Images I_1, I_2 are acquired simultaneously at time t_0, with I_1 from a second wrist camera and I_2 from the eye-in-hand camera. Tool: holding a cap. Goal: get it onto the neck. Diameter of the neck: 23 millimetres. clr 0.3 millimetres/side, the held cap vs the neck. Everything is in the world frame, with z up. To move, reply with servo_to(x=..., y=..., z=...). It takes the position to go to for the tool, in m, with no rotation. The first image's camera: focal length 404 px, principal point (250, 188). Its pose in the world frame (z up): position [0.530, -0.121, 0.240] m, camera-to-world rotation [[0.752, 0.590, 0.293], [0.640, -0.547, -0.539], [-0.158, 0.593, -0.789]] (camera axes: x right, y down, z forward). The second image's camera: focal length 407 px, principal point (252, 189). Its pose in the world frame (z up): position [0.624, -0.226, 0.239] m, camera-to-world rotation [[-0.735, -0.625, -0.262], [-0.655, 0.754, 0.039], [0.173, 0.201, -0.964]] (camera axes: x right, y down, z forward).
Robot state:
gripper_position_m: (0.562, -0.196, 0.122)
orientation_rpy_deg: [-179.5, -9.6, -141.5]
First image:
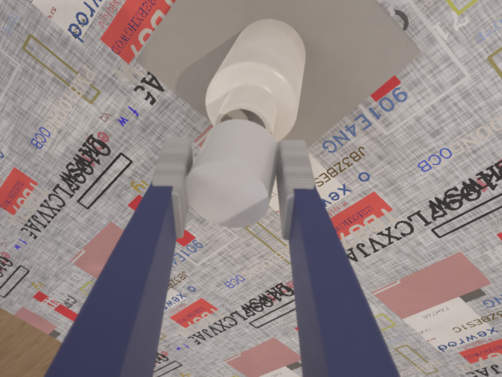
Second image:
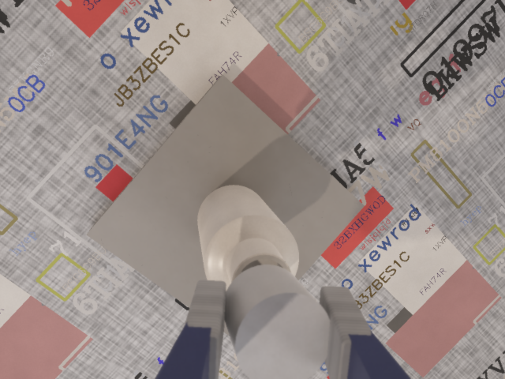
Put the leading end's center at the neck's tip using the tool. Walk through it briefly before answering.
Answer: Now at (0.562, -0.196, 0.122)
Move by (-0.002, -0.002, -0.016)
x: 0.562 - 0.002 = 0.560
y: -0.196 - 0.002 = -0.198
z: 0.122 - 0.016 = 0.106
So: servo_to(x=0.560, y=-0.198, z=0.106)
